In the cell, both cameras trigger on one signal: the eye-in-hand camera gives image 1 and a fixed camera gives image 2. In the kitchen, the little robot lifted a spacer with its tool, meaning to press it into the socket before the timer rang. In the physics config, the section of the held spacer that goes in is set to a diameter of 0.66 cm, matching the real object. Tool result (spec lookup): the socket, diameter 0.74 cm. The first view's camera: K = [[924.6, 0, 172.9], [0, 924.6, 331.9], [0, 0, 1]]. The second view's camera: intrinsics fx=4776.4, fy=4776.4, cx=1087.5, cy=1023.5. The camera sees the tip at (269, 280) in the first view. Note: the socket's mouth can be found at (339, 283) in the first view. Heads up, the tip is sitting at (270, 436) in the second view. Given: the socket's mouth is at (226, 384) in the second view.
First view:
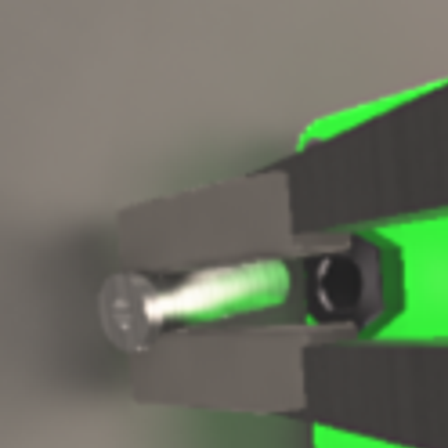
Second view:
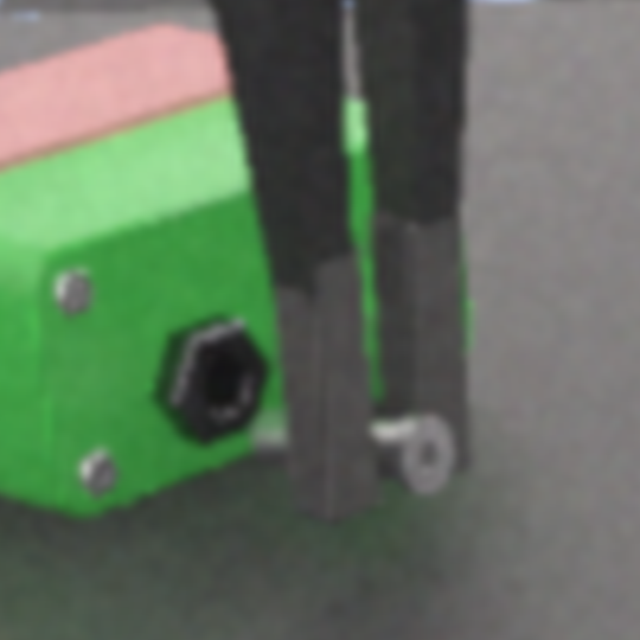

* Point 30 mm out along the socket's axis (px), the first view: (149, 290)
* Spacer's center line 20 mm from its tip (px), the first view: (151, 306)
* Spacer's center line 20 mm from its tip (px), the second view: (400, 452)
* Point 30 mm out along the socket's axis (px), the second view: (399, 436)
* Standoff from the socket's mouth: 8.1 mm
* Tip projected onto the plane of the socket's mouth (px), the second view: (224, 422)
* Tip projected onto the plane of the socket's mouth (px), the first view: (315, 278)

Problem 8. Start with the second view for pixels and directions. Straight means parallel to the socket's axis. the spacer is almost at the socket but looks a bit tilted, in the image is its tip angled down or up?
its tip is angled down.

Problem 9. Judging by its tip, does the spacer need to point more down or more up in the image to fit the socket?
up

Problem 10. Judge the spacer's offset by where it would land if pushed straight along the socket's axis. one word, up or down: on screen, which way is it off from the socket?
down

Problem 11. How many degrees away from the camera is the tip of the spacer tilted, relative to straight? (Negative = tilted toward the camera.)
-4.8°

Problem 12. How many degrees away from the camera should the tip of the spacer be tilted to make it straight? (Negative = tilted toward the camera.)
4.8°

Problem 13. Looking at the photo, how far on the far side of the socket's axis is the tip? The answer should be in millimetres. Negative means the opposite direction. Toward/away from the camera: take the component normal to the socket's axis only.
1.4

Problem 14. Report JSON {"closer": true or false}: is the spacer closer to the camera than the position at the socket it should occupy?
{"closer": false}

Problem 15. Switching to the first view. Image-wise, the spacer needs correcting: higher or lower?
Lower

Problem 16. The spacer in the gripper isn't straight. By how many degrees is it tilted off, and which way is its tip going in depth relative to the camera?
4.7°, tip away from the camera

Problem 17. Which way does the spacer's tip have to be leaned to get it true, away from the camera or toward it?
Toward
